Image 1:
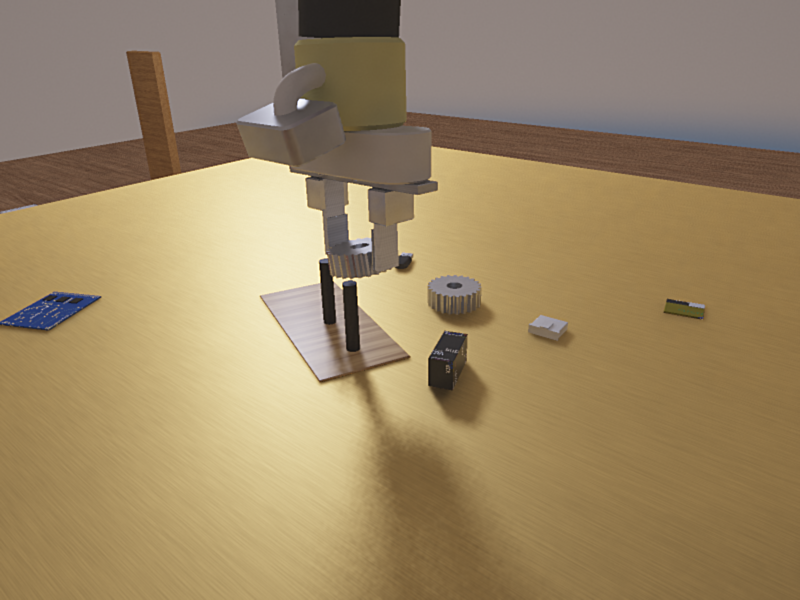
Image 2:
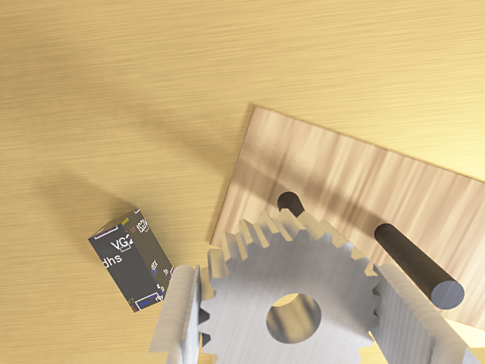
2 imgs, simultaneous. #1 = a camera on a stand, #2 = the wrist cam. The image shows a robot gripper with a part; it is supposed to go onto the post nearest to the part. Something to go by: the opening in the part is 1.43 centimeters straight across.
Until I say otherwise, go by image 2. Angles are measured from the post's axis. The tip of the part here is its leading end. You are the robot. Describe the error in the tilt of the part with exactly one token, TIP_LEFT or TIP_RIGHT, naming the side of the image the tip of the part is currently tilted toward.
TIP_LEFT

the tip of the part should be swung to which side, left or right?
right

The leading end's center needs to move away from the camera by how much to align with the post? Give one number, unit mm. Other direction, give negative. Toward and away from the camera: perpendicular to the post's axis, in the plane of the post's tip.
-2.8

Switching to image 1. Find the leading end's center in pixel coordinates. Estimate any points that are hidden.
[363, 268]

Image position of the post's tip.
[349, 283]

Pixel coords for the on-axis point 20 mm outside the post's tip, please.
[348, 257]

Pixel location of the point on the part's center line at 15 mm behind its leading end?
[360, 248]

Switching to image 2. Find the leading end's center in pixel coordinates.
[278, 284]

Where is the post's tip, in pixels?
[305, 250]

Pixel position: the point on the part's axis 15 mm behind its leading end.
[292, 314]

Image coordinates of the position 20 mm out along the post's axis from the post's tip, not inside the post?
[317, 281]

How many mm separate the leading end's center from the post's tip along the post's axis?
12.6 mm

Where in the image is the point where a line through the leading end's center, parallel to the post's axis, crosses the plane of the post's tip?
[275, 265]

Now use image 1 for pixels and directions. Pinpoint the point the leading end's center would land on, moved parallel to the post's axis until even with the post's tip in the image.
[364, 284]
